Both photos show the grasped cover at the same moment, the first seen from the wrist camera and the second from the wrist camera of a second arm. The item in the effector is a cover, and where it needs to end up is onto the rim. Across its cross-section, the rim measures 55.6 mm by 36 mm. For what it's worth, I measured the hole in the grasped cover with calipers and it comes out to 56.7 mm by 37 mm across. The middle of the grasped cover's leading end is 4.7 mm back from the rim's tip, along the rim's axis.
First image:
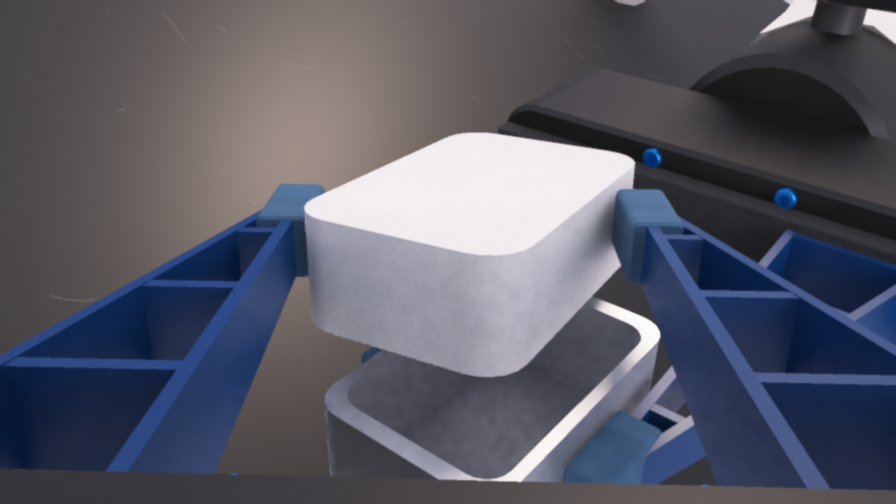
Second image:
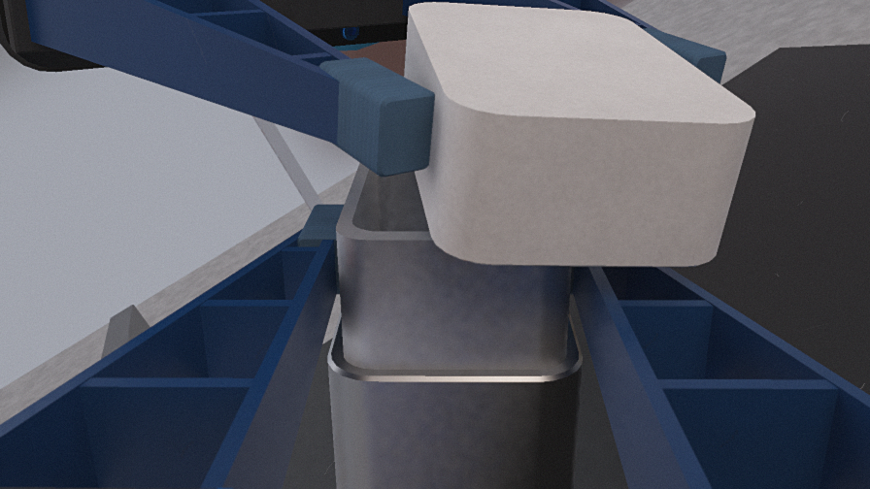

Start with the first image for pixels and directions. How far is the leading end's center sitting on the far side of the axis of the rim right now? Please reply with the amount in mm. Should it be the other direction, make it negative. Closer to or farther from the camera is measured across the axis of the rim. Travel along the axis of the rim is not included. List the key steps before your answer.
The first image: leading end at [480, 284], rim at [501, 362]
The second image: leading end at [536, 174], rim at [454, 181]
Let g be the gap along the axis, d the offset away from the first image's camera, and s the offset to the right in the first image
s ≈ -4.6 mm
In the first image it looks 14.1 mm out along the axis: 0.78 g + 0.62 d + 0.01 s = 14.1
In the second image it looks 1.0 mm out along the axis: 0.95 g - 0.25 d - 0.17 s = 1.0
Solving: g = 4.7 mm, d = 16.9 mm
Answer: +16.9
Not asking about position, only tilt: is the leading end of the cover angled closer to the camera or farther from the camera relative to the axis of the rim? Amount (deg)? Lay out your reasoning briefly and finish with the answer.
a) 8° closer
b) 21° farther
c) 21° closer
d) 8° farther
Leading end at [480, 284]
20 mm back along its center line: [482, 182]
If it were straight, that would be at [484, 188]
The difference has a component of 7.0 px farther from the camera
At about 2.54 px/mm, that's 7.0 / 2.54 = 2.8 mm
Its tail end leans asin(2.8 / 20) = 8° that way, so its leading end points closer to the camera
Answer: a
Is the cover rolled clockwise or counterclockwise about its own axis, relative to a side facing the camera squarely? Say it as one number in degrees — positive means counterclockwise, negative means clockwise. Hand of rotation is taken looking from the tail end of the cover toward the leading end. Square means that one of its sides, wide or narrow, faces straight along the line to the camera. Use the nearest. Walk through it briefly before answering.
Across its leading end, its midline runs from [390, 262] to [581, 308]
Square to the camera, that would run from [373, 281] to [588, 286]
So it's rolled about 27° clockwise
Answer: -27
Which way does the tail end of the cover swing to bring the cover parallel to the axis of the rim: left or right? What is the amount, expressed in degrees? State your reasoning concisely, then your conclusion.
Leading end at [480, 284]
20 mm back along its center line: [482, 182]
If it were straight, that would be at [484, 188]
The difference has a component of 2.5 px left
At about 5.69 px/mm, that's 2.5 / 5.69 = 0.4 mm
Its tail end leans asin(0.4 / 20) = 1° that way, so its leading end points right
Answer: Right, 1°
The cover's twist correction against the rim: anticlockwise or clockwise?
The twist correction is clockwise.
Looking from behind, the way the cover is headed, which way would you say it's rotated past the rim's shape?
Counterclockwise.
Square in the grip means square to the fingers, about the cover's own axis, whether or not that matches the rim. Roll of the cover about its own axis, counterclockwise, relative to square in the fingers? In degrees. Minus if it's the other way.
-28
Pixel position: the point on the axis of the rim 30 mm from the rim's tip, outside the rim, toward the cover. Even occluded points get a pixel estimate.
[511, 208]
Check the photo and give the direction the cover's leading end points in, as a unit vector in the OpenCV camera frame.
[-0.01, 0.92, 0.39]
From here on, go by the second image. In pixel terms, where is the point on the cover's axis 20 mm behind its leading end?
[555, 51]
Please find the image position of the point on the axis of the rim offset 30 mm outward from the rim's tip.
[454, 5]
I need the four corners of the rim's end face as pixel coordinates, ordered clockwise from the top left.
[368, 140], [540, 139], [578, 239], [330, 240]
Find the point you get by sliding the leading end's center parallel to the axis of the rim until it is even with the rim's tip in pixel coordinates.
[535, 202]
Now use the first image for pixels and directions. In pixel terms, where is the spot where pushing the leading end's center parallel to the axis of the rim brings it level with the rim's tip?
[479, 305]
